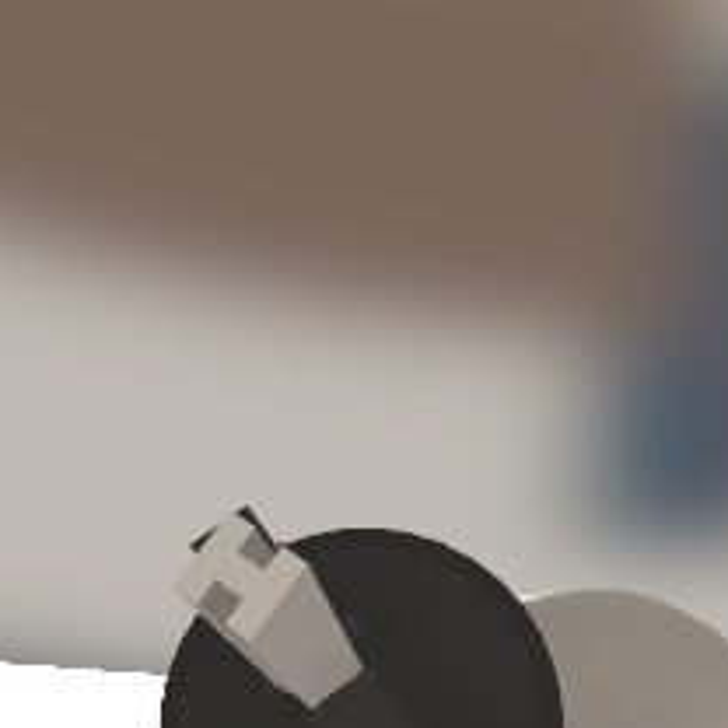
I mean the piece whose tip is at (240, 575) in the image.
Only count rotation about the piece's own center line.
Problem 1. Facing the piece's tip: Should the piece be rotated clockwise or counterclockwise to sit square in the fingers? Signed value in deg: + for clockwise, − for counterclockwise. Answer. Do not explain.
19
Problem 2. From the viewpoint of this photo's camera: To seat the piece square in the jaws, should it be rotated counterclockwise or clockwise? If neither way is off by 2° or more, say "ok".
clockwise
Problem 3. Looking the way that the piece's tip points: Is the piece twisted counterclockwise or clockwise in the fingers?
clockwise
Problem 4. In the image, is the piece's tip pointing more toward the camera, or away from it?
toward
